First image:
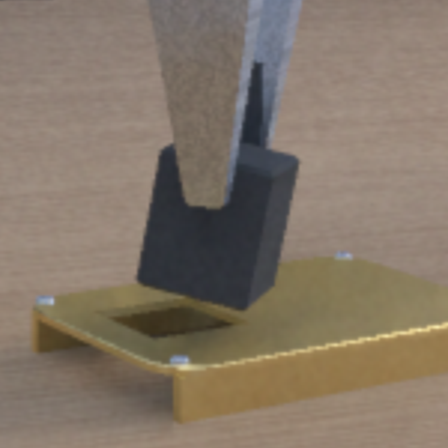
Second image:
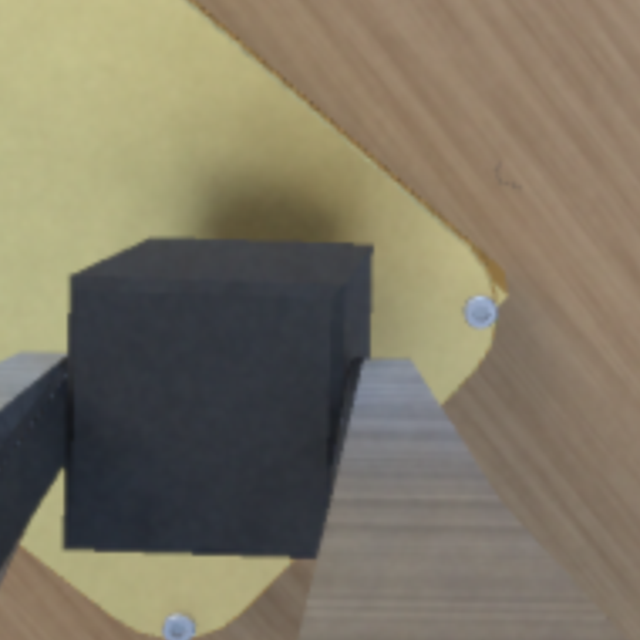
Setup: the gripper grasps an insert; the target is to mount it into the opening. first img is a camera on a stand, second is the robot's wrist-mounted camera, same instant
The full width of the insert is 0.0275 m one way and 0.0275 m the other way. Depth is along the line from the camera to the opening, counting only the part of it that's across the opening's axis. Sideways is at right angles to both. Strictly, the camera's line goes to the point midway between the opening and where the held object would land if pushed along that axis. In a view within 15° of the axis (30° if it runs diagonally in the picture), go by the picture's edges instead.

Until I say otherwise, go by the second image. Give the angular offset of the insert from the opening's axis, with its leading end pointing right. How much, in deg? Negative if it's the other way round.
6
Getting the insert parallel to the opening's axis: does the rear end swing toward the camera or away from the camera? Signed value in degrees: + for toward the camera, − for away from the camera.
-8
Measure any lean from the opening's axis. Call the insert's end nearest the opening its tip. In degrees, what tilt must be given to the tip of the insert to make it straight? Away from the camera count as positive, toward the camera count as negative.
-8°
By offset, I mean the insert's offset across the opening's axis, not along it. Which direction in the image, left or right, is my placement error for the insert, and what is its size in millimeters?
Right, 5.2 mm
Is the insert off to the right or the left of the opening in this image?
The right
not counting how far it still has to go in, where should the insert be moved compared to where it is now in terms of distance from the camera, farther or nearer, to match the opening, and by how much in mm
farther, 14.1 mm
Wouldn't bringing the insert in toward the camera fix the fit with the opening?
No
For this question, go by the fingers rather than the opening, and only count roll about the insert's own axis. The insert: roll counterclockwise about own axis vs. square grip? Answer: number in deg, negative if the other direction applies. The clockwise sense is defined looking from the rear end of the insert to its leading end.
0
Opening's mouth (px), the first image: (171, 317)
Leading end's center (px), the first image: (205, 287)
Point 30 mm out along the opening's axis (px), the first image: (172, 198)
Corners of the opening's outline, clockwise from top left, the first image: (92, 311), (187, 297), (251, 322), (153, 339)
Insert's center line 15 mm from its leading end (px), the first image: (217, 227)
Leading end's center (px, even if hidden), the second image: (260, 349)
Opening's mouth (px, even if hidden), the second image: (197, 396)
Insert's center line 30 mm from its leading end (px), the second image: (209, 410)
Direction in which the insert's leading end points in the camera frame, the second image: [0.01, -0.02, 1.00]
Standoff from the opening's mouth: 11.0 mm
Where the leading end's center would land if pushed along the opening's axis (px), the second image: (272, 318)
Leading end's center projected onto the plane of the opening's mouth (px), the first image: (204, 331)
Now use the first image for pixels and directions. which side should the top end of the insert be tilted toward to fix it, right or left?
left
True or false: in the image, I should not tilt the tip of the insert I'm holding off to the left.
True
